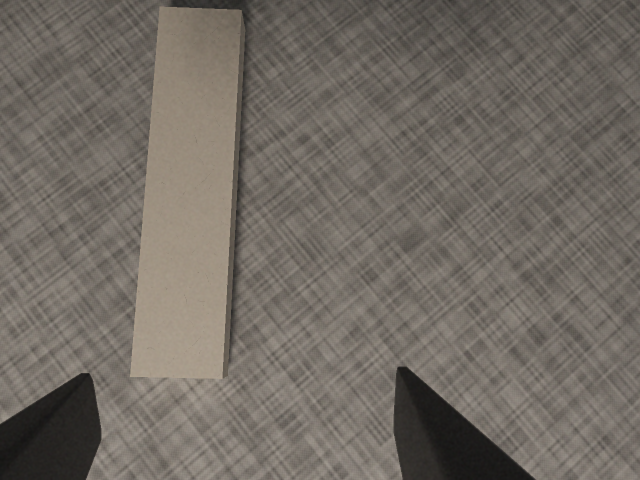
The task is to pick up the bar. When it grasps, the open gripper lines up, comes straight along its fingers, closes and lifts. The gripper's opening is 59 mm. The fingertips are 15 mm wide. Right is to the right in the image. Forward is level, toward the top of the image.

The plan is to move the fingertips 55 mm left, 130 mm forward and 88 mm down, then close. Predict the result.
A finger hits the bar on the way in.

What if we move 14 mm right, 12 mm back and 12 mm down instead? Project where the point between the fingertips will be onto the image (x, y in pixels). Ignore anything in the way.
(315, 452)
